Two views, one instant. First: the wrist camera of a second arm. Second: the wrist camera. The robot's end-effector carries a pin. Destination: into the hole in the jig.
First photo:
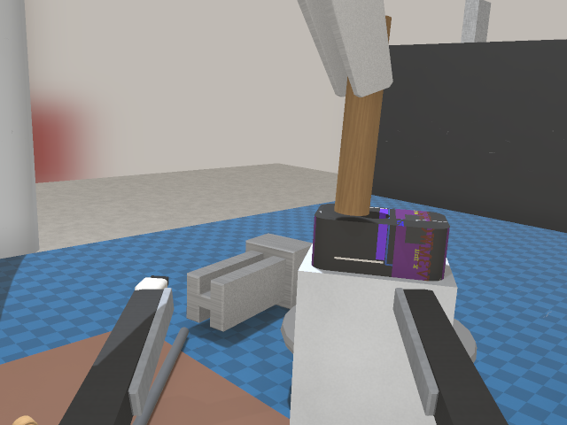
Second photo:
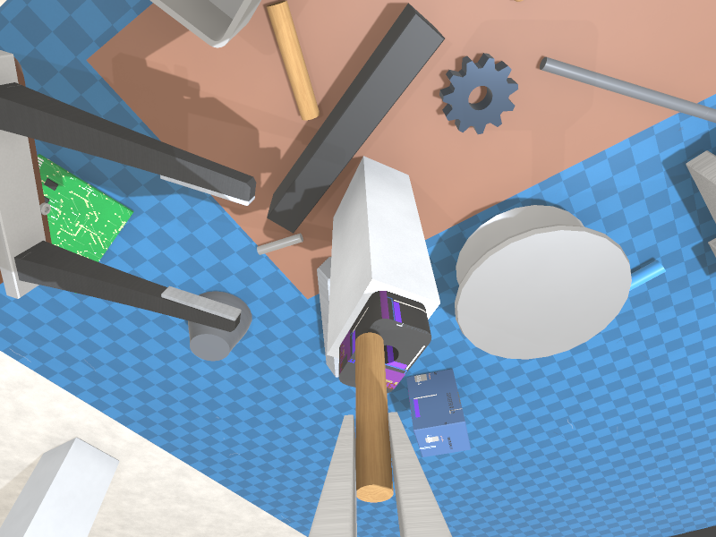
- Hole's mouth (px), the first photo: [372, 214]
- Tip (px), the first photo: [351, 211]
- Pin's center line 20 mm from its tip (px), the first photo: [358, 147]
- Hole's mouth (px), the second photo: [385, 354]
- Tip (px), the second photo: [369, 342]
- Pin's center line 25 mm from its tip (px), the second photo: [371, 397]
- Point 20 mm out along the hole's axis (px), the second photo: [388, 395]
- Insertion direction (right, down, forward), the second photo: [-0.02, -0.60, 0.80]
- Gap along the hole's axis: 2.6 mm
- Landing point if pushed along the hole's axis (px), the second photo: [369, 337]
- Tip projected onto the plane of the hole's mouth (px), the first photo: [351, 219]
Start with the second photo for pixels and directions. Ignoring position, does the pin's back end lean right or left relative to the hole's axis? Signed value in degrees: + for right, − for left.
-1
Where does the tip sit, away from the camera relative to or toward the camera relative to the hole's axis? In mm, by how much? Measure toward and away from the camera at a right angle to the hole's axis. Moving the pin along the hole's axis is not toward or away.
10.6 mm toward
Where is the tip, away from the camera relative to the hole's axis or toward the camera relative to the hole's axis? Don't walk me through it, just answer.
Toward
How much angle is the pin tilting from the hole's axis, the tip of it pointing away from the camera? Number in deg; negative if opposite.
-1
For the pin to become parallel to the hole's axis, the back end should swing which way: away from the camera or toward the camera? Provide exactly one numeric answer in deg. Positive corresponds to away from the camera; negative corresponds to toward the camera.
-1
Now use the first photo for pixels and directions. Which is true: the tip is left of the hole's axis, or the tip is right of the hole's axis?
Left
